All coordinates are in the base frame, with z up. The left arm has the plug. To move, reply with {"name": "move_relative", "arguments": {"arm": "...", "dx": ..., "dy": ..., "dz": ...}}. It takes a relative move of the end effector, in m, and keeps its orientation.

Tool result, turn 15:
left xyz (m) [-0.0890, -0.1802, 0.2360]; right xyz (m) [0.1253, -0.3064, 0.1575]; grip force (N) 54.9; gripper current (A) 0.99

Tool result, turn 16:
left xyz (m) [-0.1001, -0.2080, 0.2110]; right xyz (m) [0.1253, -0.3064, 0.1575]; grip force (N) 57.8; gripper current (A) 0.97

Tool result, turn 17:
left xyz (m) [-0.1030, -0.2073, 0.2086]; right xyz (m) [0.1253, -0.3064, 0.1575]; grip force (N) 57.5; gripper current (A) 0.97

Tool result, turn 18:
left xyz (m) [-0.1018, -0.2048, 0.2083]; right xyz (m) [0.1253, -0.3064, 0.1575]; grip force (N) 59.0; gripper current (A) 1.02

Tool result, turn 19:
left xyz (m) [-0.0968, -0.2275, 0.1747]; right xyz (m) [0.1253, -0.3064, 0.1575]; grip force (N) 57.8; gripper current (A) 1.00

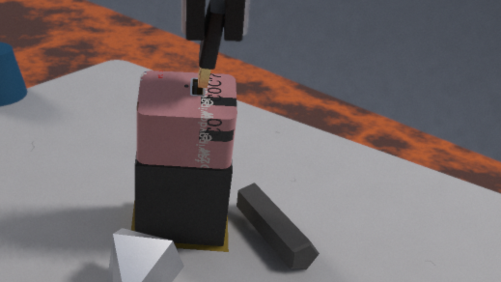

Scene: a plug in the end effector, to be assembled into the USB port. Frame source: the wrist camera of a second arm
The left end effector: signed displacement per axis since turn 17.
[0.0062, -0.0202, -0.0339]
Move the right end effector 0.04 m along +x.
{"name": "move_relative", "arguments": {"arm": "right", "dx": 0.0400, "dy": 0.0000, "dz": 0.0000}}
